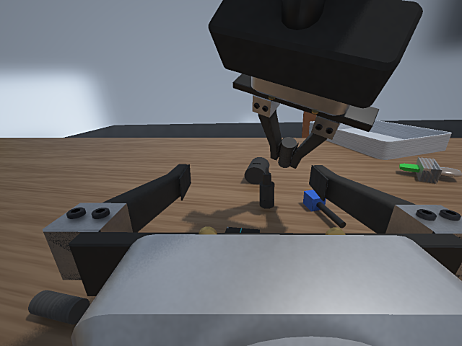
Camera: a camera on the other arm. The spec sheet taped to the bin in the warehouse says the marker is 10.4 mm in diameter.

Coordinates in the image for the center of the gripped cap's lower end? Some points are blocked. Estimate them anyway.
(284, 163)
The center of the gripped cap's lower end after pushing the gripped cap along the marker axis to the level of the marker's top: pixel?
(284, 166)
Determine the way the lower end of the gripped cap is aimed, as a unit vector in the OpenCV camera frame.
[0.05, 0.55, 0.83]
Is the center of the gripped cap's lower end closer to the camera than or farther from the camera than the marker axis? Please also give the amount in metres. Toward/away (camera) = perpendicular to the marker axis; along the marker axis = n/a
Can't tell exactly from this view: probably between 0.005 m closer and 0.008 m farther. A closer look or another angle would help.
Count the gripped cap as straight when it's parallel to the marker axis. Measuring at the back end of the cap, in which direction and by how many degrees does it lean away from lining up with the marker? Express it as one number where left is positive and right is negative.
-4.9°
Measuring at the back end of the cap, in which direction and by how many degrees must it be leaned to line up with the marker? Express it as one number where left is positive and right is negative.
+4.9°
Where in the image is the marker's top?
(267, 167)
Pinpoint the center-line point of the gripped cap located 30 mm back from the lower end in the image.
(288, 144)
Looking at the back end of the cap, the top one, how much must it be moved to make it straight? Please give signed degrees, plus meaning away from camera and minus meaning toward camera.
+31.9°
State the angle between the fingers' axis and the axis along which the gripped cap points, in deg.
0.0 degrees
